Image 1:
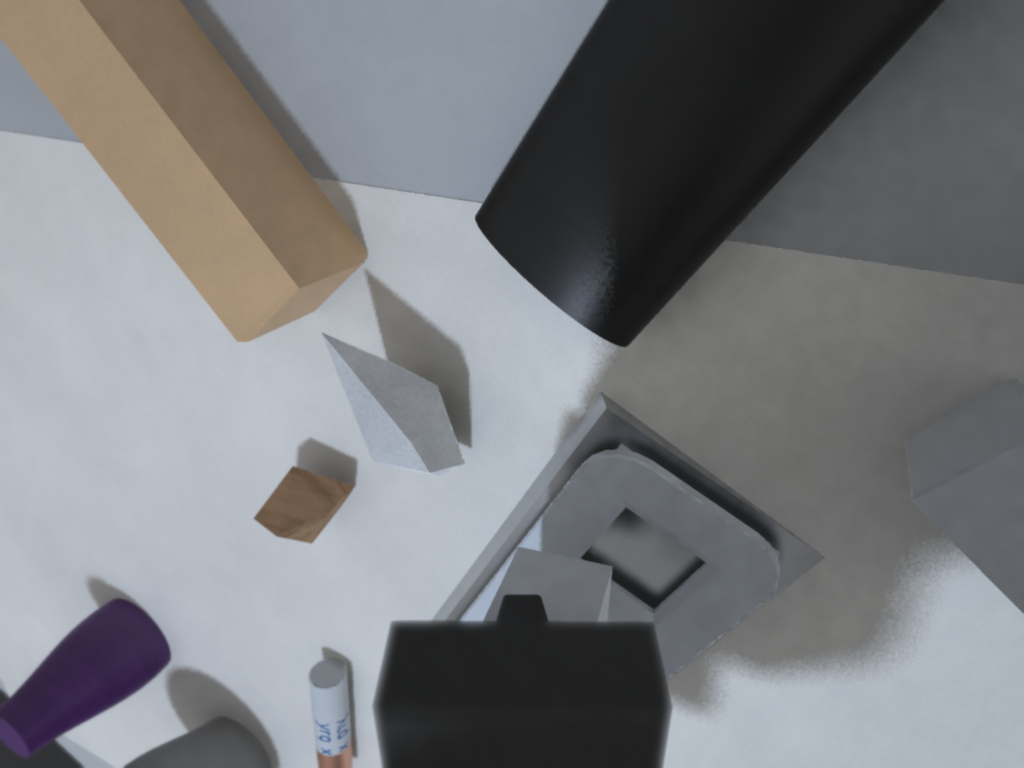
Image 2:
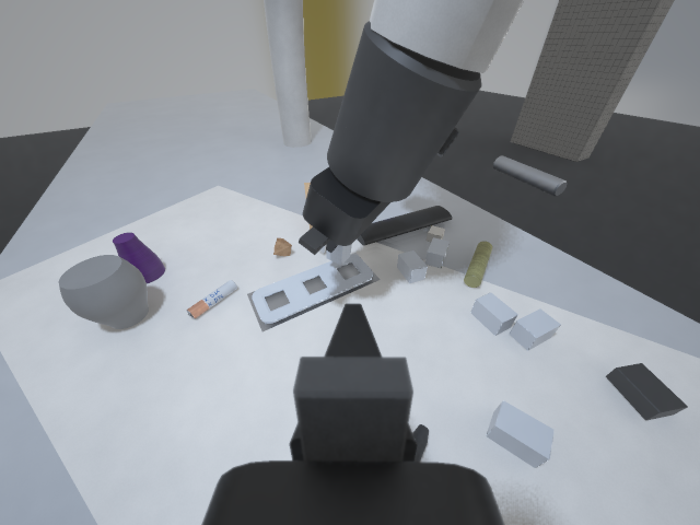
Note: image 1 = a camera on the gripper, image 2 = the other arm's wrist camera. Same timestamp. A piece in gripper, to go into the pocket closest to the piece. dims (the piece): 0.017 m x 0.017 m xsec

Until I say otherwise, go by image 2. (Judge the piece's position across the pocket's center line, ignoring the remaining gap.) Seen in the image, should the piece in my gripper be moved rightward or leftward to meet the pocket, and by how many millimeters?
Rightward, 10 mm
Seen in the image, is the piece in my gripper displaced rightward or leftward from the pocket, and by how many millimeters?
Leftward, 10 mm
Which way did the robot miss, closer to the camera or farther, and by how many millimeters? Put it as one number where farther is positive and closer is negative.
+6 mm
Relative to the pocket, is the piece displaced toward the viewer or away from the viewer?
Away from the viewer
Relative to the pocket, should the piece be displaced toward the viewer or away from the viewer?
Toward the viewer
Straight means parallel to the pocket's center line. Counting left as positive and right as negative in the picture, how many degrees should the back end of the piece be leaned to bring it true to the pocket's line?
4°
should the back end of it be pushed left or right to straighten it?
left
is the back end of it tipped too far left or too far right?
right
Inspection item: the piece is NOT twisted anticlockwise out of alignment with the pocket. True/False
False
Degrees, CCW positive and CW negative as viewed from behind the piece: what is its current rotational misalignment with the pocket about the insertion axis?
28°
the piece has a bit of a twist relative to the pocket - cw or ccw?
ccw
